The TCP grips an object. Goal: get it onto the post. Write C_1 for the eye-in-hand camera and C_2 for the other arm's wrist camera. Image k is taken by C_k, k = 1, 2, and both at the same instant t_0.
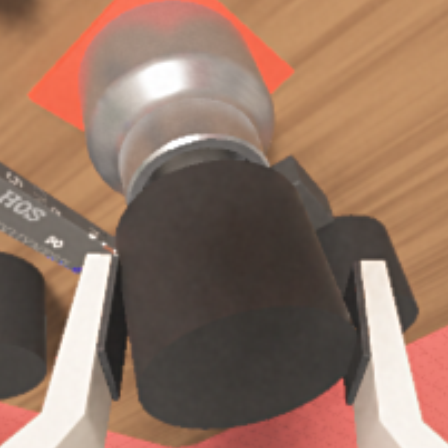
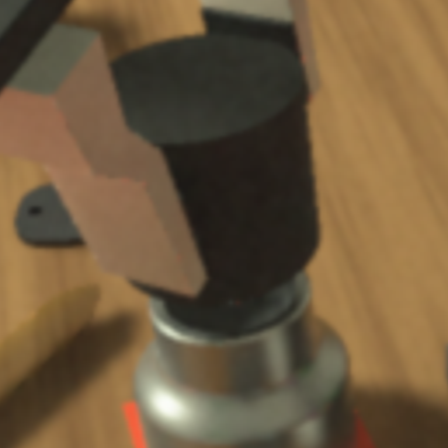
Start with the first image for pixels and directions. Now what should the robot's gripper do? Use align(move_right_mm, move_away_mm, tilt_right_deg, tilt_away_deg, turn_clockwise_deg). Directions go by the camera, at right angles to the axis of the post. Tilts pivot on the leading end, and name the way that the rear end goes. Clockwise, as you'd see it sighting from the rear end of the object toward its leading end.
align(0.3, 0.4, 1, 0, 0)
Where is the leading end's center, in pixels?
[211, 233]
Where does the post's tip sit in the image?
[201, 196]
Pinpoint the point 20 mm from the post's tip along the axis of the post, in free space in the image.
[223, 270]
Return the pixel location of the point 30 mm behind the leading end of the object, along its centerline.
[248, 365]
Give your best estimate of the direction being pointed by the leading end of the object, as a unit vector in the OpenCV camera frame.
[-0.23, -0.77, 0.60]
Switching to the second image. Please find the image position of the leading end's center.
[219, 243]
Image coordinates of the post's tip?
[229, 290]
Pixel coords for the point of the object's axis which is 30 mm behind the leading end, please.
[194, 94]
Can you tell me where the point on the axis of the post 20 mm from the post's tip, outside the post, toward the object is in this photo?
[215, 198]
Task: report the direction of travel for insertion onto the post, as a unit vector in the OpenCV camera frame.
[0.08, 0.80, 0.60]
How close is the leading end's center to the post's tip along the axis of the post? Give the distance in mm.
11 mm
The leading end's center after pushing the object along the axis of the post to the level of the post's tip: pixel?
[227, 291]
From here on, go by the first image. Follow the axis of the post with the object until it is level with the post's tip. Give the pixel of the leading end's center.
[199, 195]
